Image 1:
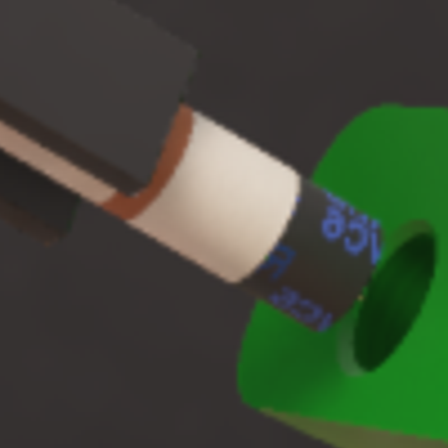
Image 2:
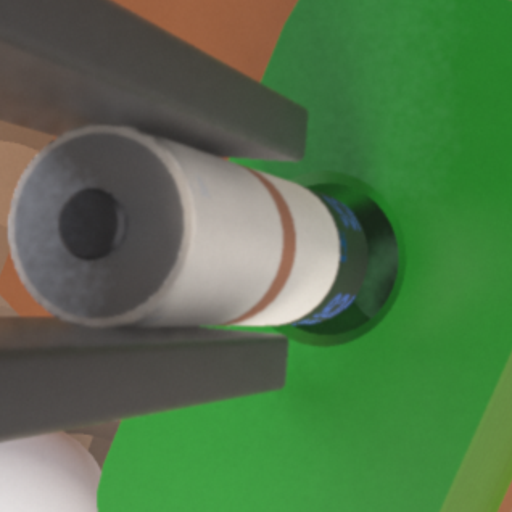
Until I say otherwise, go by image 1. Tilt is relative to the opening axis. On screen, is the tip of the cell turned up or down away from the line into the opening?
down
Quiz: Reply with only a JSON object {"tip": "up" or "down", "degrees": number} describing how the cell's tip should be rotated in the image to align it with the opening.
{"tip": "up", "degrees": 4.1}
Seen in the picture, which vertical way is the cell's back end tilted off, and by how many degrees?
Up, 4.1°
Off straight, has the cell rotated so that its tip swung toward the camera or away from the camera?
Toward the camera
